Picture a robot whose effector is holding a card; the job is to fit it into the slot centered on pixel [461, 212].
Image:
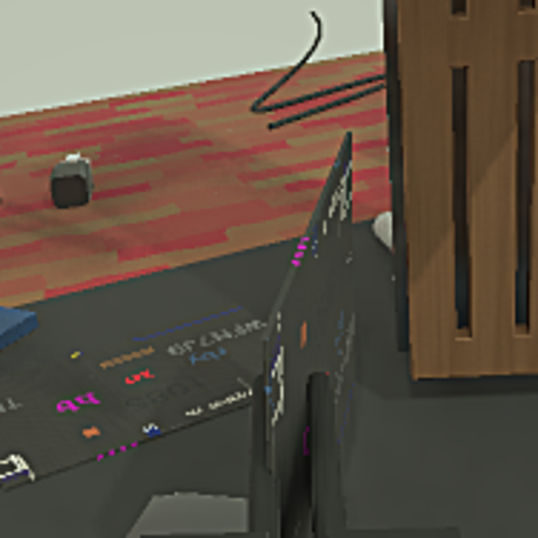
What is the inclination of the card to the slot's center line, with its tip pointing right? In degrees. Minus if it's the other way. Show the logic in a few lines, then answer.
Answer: Tip at (350, 270)
50 mm back along its center line: (315, 395)
If it were straight, that would be at (345, 396)
The difference has a component of 30.3 px left
At about 6.62 px/mm, that's 30.3 / 6.62 = 4.6 mm
Its rear end leans asin(4.6 / 50) = 5° that way, so its tip points right
Answer: +5
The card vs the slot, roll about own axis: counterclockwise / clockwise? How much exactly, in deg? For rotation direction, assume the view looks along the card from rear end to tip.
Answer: clockwise, 3°
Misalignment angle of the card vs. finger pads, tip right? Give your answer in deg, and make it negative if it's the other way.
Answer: +10
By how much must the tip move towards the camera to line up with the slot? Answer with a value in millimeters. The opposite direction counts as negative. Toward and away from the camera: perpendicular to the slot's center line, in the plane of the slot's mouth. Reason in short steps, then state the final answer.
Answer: Tip at (350, 270), slot at (461, 212)
Gap along the axis ≈ 16.0 mm
Pushed straight in, it lands at (352, 241)
Its miss has a component of 16.8 px farther from the camera
Scale that way ≈ 4.7 px/mm
Offset = 16.8 / 4.7 = 3.6 mm
Answer: +3.6
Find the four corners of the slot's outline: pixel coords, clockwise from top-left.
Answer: (451, 69), (467, 68), (470, 338), (456, 339)
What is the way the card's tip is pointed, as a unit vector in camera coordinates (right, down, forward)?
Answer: [0.24, -0.48, 0.85]
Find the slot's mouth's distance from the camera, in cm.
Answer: 22.3 cm
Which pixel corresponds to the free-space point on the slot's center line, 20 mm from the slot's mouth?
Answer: (469, 248)
